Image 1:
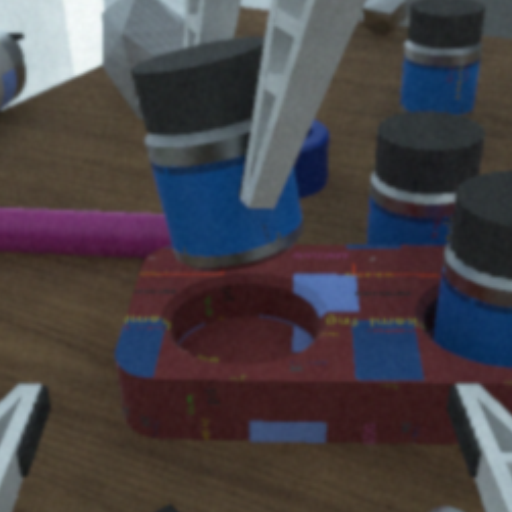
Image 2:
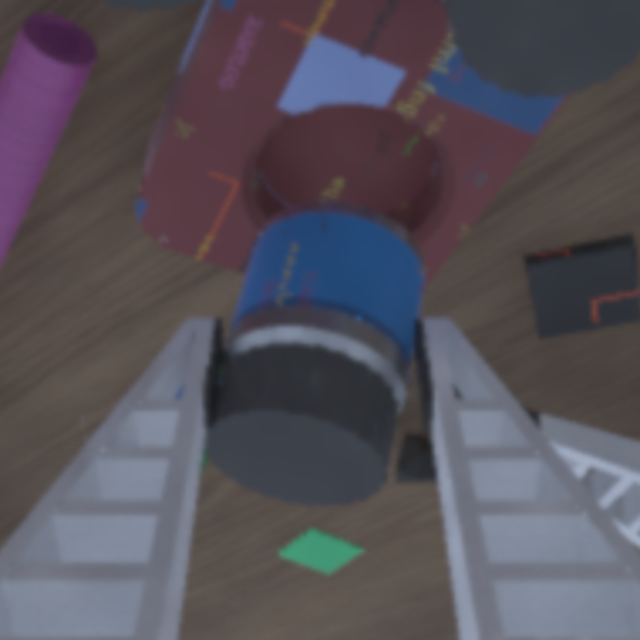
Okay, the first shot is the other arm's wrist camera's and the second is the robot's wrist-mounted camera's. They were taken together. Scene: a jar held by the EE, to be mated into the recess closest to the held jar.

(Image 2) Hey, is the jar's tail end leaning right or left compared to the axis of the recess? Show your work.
Leading end at [342, 252]
30 mm back along its center line: [309, 397]
If it were straight, that would be at [345, 386]
The difference has a component of 36.6 px left
At about 6.51 px/mm, that's 36.6 / 6.51 = 5.6 mm
Its tail end leans asin(5.6 / 30) = 11° that way, so its leading end points right
So: Left
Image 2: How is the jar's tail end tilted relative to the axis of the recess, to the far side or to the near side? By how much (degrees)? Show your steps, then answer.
If it were straight, the jar would be seen about 43° from end-on
It's seen about 50° from end-on
Its tail end leans 50 - 43 = 7° to the far side, so its leading end points to the near side
So: 7° to the far side
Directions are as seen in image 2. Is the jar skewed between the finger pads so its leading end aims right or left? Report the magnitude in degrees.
11° right
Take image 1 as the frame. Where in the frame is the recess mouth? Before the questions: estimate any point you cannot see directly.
[244, 315]
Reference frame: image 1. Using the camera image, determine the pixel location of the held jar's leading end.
[240, 247]
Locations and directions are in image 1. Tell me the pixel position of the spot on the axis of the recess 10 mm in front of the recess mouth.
[243, 278]
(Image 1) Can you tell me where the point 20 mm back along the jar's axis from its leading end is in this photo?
[221, 160]
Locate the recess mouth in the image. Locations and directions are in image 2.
[348, 190]
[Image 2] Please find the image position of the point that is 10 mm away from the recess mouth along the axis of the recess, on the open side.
[349, 225]
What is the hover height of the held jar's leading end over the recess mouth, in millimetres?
17.0
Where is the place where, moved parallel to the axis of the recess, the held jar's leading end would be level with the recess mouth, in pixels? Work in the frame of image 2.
[340, 189]
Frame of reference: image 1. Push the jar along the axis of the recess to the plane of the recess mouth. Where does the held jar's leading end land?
[242, 312]
